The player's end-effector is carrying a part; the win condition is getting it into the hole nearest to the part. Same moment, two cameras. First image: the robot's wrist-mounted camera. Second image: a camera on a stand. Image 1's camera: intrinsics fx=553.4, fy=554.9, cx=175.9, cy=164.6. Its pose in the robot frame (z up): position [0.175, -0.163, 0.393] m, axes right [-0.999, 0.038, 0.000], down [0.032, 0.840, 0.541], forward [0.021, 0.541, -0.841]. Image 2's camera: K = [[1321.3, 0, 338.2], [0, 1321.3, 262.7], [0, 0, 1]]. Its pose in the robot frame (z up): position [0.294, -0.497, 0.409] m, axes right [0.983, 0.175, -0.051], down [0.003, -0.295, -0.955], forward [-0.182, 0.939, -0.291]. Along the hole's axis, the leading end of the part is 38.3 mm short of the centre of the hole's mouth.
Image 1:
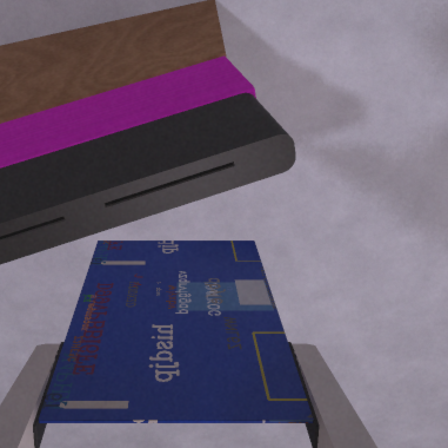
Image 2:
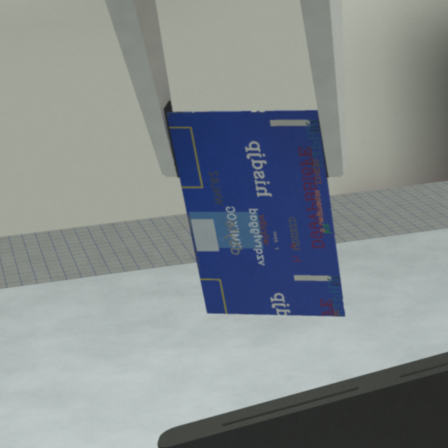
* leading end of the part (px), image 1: (176, 241)
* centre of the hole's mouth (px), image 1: (170, 184)
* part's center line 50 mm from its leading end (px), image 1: (176, 321)
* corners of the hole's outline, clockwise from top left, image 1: (107, 202), (230, 163), (231, 166), (108, 205)
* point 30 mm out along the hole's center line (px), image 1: (188, 227)
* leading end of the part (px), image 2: (275, 314)
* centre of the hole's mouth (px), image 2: (289, 406)
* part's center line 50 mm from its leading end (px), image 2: (256, 201)
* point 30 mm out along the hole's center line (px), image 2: (266, 336)
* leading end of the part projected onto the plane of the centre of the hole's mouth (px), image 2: (304, 404)
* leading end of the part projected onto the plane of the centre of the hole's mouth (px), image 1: (154, 184)
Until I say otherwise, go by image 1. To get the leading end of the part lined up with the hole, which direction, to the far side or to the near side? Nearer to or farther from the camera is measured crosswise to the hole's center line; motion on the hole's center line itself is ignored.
far side
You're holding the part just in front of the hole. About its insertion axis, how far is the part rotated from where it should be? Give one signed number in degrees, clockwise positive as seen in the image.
+14.3°
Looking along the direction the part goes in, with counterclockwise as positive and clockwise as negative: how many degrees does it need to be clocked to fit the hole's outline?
14.3°
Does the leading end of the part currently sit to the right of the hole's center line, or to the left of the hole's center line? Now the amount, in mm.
left, 5.9 mm
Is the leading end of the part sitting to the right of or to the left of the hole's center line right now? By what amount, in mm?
left, 5.9 mm
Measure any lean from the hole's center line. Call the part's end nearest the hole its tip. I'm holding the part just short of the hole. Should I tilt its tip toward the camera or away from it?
Toward the camera.
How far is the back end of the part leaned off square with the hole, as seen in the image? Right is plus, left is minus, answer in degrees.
-8.0°
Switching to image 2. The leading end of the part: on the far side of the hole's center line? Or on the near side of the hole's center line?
near side
